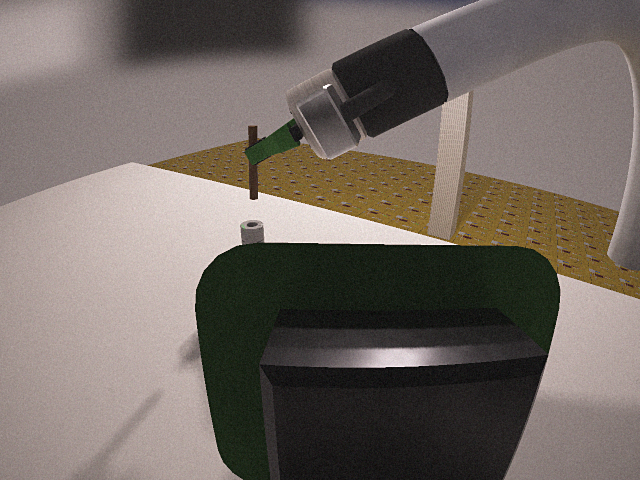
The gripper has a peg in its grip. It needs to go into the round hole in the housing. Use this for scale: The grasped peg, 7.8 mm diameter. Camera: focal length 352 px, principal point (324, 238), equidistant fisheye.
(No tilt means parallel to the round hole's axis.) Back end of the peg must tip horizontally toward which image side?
Left

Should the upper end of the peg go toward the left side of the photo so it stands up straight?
Yes

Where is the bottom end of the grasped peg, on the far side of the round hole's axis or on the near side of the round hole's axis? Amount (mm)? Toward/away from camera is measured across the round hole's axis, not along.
Unclear from this view: probably between 3.0 mm to the near side and 7.0 mm to the far side. I'd look again from closer, or from another side.

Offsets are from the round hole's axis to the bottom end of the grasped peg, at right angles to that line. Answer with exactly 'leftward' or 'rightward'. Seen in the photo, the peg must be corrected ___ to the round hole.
leftward

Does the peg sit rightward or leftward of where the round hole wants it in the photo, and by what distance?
Rightward, 3.5 mm

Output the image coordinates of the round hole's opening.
(251, 224)

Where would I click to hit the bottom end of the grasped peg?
(253, 198)

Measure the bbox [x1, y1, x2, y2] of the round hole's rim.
[246, 222, 257, 226]

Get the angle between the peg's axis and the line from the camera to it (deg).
72

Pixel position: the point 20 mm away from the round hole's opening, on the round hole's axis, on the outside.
(250, 203)

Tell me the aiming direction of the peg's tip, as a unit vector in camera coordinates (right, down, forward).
[-0.04, 0.91, 0.41]

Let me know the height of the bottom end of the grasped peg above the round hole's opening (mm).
25.3

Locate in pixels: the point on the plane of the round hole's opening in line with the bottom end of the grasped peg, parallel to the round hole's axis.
(255, 224)

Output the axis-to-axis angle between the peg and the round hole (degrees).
2
